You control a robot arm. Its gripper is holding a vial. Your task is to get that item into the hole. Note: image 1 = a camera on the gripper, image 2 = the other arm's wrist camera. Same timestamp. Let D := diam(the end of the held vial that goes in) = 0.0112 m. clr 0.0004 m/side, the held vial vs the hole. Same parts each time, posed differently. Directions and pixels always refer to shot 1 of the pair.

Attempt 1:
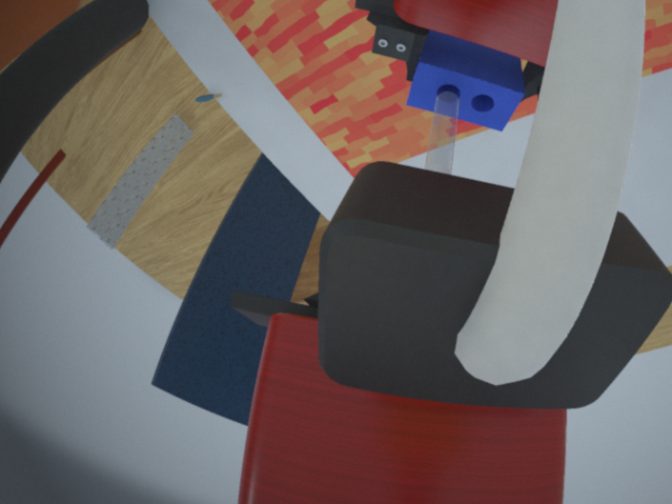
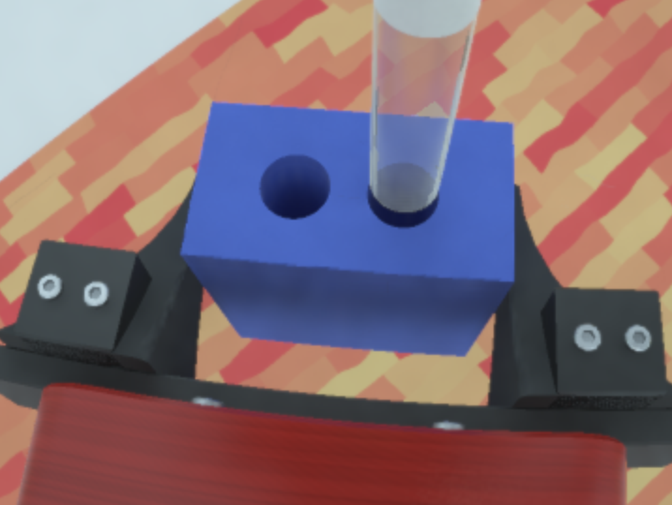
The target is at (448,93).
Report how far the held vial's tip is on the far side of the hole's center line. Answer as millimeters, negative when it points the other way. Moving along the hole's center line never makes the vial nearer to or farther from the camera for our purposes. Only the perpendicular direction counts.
0.0
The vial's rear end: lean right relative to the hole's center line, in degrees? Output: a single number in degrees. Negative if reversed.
0
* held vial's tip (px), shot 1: (447,99)
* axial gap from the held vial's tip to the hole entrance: 4.7 mm

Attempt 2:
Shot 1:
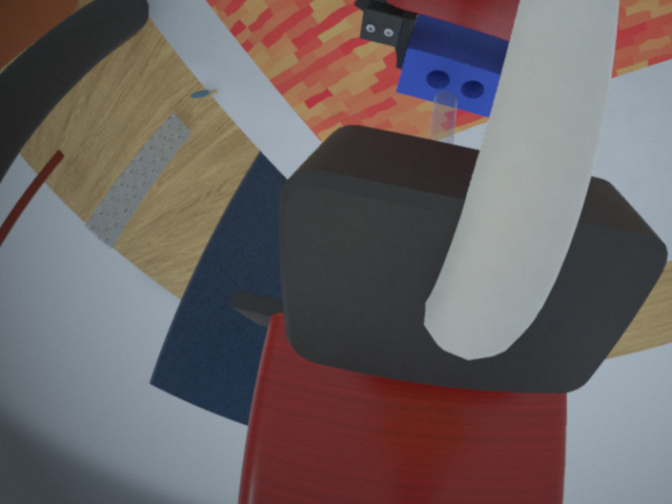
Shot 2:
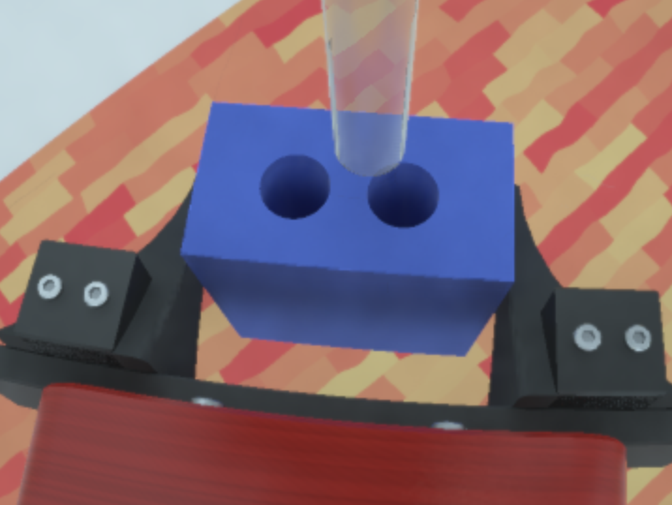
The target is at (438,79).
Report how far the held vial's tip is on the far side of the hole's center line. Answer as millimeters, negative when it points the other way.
+5.2
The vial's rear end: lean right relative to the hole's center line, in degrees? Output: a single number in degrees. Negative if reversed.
0
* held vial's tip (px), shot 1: (445,98)
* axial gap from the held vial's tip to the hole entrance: 7.7 mm

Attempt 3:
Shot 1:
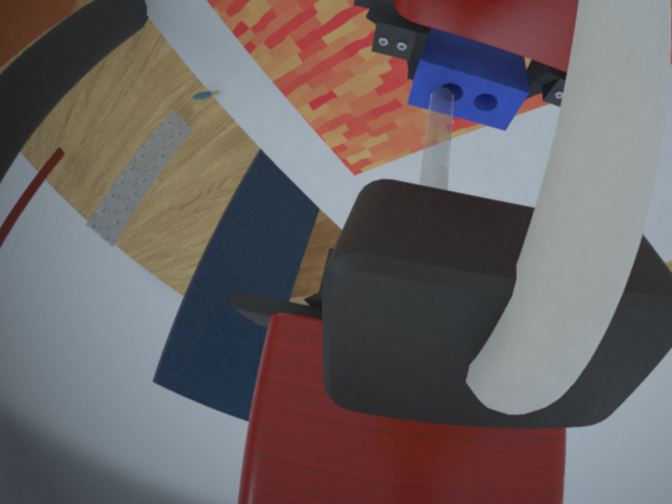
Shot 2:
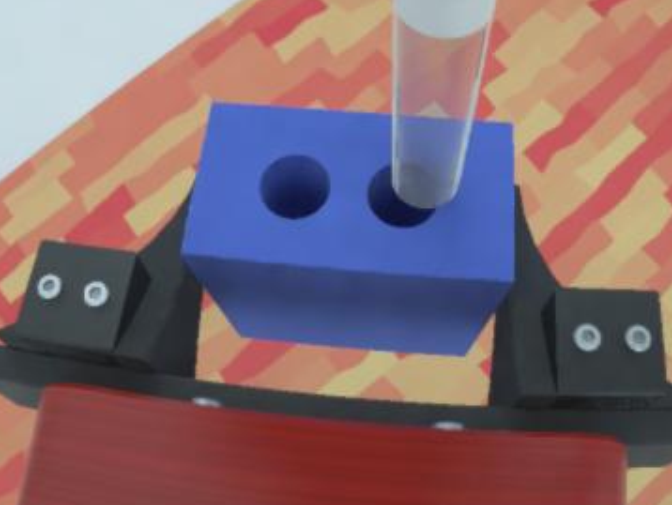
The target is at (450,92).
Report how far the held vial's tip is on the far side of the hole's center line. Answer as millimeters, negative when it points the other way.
+1.6
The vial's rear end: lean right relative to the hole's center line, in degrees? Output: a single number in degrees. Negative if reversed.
+1
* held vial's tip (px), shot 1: (442,95)
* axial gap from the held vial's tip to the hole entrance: 1.3 mm
